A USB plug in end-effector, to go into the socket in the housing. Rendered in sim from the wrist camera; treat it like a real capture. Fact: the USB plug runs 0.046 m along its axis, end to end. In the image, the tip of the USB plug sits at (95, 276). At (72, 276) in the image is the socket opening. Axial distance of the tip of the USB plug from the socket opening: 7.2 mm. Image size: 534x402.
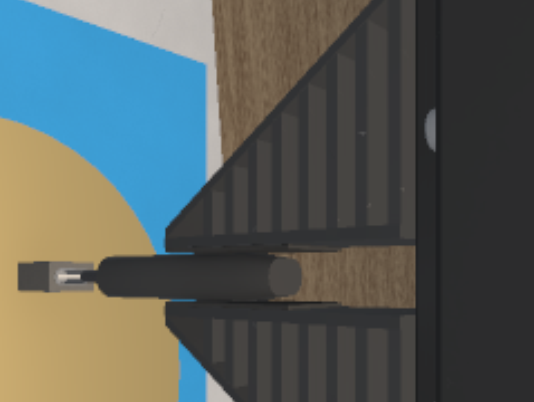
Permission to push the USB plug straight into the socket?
Yes. It's lined up and straight, so slide it straight in.
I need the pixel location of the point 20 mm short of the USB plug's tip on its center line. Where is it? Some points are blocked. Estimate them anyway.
(166, 276)
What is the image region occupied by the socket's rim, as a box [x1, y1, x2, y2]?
[56, 270, 87, 283]
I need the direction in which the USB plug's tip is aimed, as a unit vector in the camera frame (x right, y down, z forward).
[-0.74, 0.00, 0.67]
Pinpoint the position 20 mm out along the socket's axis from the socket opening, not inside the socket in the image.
(138, 276)
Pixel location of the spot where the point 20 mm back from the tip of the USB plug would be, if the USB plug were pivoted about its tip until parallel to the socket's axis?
(166, 276)
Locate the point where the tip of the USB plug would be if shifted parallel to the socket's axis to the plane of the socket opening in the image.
(72, 276)
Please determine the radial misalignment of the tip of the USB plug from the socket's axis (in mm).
0.1 mm
